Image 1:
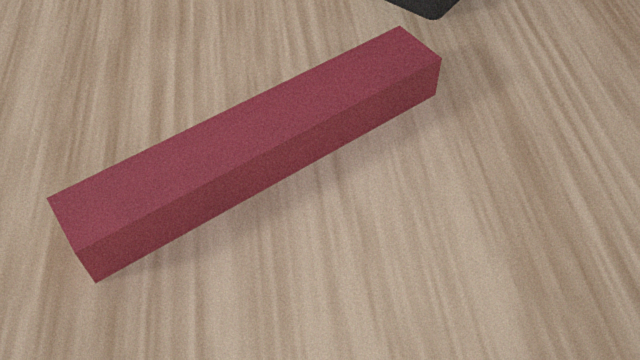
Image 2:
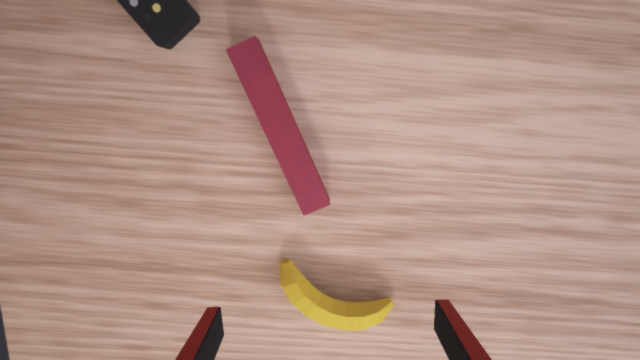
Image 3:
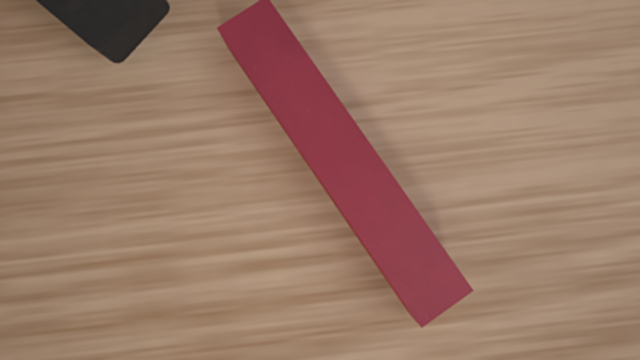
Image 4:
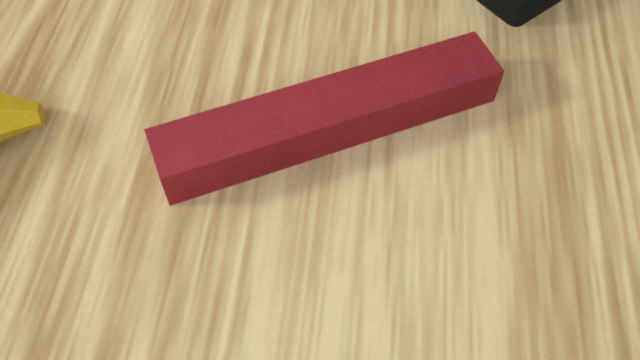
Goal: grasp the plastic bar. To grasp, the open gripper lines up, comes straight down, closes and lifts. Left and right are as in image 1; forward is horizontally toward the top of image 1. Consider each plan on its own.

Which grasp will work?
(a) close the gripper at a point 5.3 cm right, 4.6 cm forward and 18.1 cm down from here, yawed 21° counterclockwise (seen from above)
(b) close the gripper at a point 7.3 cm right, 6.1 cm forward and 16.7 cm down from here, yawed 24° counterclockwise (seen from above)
(a)

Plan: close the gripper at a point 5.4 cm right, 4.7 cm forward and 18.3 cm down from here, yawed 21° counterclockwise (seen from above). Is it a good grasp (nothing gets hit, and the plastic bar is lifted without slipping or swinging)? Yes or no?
Yes

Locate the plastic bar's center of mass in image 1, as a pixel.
(264, 140)

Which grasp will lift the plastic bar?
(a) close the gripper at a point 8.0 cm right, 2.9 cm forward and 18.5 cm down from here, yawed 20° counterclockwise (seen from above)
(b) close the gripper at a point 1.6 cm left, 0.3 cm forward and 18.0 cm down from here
(a)

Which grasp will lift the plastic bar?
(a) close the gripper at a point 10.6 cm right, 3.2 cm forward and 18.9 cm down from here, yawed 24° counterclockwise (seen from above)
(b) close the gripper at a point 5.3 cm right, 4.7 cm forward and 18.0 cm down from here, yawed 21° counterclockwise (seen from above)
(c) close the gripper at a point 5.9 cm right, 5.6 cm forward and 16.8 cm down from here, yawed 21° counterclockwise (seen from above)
(b)

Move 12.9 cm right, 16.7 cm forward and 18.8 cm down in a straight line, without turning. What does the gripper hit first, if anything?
The plastic bar
